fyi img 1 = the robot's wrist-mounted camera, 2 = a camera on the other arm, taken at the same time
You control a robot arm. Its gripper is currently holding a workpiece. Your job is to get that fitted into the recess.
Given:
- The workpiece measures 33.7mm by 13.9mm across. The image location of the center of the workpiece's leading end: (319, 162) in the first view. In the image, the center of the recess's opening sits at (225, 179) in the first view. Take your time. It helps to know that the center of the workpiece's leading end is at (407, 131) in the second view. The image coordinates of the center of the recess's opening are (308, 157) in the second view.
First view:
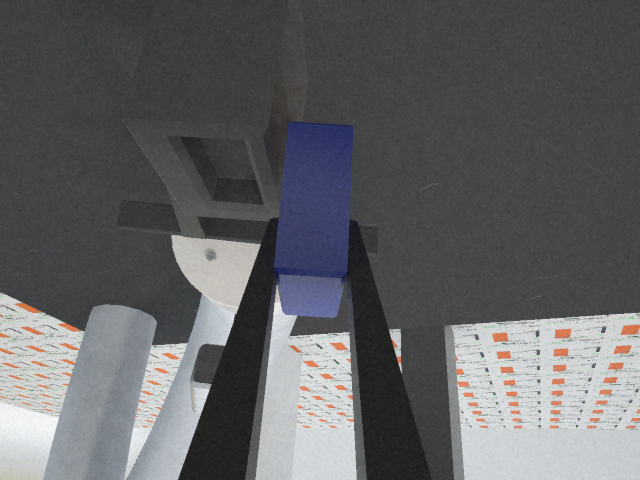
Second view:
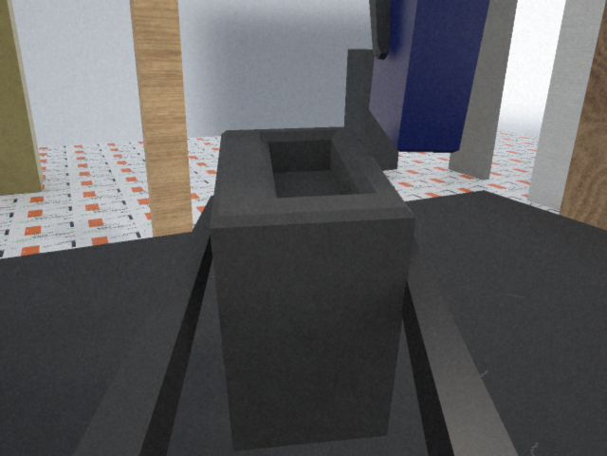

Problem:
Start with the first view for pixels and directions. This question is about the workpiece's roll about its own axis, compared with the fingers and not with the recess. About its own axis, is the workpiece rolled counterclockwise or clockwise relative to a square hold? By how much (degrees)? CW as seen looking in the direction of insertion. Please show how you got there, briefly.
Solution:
Across its leading end, its midline runs from (295, 160) to (343, 163)
Square in the fingers, that would run from (295, 160) to (343, 163)
So it's rolled about 0°
So: 0°
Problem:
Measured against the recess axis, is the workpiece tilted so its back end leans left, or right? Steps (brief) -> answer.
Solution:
Leading end at (319, 162)
30 mm back along its center line: (311, 278)
If it were straight, that would be at (306, 278)
The difference has a component of 4.8 px right
At about 4.47 px/mm, that's 4.8 / 4.47 = 1.1 mm
Its back end leans asin(1.1 / 30) = 2° that way, so its leading end points left
So: right
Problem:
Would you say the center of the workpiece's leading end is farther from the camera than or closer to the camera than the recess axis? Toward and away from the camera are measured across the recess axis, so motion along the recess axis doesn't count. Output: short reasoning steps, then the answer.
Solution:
The first view: leading end at (319, 162), recess at (225, 179)
The second view: leading end at (407, 131), recess at (308, 157)
Let g be the gap along the axis, d the offset away from the first view's camera, and s the offset to the right in the first view
s ≈ 23.3 mm
In the first view it looks -9.0 mm out along the axis: 0.89 g + 0.46 d - 0.04 s = -9.0
In the second view it looks 6.7 mm out along the axis: 0.94 g - 0.34 d - 0.03 s = 6.7
Solving: g = 0.9 mm, d = -19.3 mm
So: closer
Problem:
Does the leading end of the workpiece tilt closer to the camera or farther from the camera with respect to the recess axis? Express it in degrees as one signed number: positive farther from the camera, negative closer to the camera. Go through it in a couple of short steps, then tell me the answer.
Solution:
If it were straight, the workpiece would be seen about 59° from end-on
It's seen about 59° from end-on
Its back end leans 59 - 59 = 0°
So: 0
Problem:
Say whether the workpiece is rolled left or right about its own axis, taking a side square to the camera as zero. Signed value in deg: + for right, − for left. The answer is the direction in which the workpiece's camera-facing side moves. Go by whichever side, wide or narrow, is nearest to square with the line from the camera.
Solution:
-1
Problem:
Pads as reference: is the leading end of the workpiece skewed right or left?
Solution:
right
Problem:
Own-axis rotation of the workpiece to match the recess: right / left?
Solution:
left
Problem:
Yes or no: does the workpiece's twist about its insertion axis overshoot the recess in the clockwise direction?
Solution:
Yes
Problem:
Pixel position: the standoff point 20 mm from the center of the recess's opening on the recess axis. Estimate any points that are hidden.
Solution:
(212, 246)
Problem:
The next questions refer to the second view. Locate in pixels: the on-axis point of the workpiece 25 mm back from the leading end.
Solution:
(424, 22)
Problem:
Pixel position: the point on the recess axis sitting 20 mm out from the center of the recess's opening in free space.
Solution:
(309, 62)
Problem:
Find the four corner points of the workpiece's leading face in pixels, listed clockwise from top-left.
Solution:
(372, 114), (414, 115), (452, 153), (399, 152)
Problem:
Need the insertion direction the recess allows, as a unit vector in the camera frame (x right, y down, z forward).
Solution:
[0.00, 0.88, 0.48]
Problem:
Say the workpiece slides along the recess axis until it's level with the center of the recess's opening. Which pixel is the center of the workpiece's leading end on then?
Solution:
(407, 134)
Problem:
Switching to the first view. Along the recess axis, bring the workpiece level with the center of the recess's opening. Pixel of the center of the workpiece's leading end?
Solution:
(319, 159)
